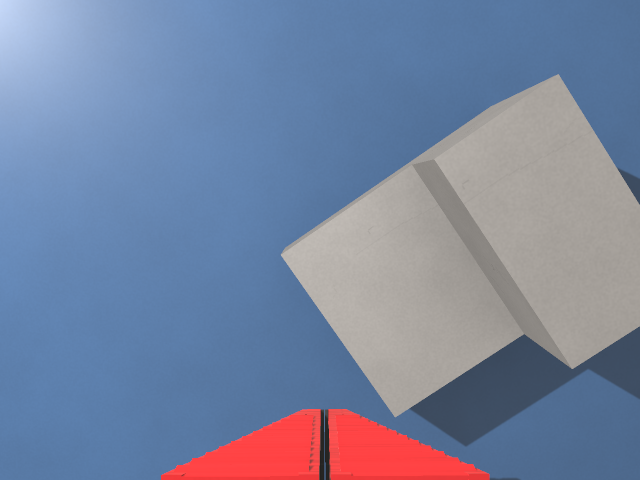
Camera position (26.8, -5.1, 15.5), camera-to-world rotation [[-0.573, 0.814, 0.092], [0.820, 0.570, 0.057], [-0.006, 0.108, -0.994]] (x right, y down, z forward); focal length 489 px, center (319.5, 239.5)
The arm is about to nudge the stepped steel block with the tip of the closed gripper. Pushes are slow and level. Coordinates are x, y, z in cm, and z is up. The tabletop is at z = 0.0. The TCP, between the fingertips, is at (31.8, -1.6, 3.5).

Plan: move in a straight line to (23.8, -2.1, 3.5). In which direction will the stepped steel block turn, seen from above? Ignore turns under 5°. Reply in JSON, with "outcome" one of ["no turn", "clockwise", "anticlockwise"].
{"outcome": "clockwise"}

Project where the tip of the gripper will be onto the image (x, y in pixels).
(495, 157)
